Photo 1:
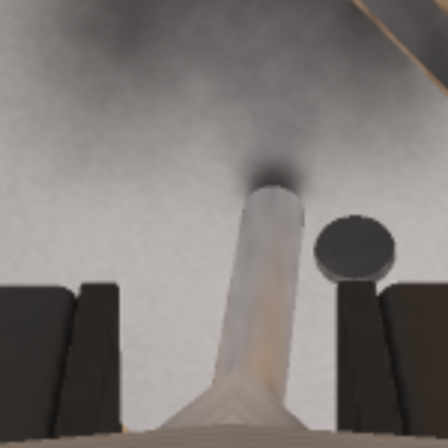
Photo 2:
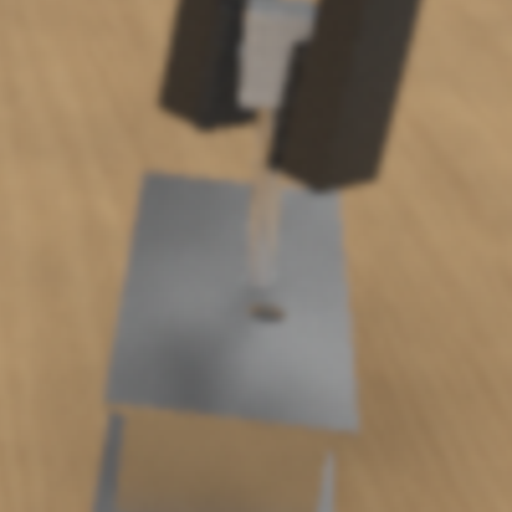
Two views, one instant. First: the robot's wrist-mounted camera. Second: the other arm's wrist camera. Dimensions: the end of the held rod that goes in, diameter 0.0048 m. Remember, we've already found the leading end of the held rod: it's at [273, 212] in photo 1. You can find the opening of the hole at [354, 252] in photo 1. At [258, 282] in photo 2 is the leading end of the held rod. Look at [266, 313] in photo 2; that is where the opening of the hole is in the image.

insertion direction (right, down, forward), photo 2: [-0.08, 0.89, 0.45]
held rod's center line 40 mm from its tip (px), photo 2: [278, 54]
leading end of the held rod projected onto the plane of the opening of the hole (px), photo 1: [273, 202]
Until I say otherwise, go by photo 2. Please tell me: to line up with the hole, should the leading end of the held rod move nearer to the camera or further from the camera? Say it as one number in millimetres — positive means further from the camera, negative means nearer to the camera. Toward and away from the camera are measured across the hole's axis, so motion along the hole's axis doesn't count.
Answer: -7.3
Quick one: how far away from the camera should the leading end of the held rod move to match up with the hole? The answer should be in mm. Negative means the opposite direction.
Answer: -7.3
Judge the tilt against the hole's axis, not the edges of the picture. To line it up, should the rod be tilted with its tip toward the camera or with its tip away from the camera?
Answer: Tilt it 2° with its tip away from the camera.
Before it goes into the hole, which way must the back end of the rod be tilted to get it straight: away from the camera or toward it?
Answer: The back end must be tilted 2° toward the camera.
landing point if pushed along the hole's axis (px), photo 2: [257, 290]
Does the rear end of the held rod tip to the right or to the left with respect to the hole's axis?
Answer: left
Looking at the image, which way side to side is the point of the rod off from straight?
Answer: Right
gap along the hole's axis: 1.6 mm
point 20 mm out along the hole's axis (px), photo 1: [365, 398]
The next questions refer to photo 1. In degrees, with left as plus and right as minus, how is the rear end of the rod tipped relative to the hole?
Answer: +3°
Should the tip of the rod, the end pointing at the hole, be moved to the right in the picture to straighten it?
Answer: No
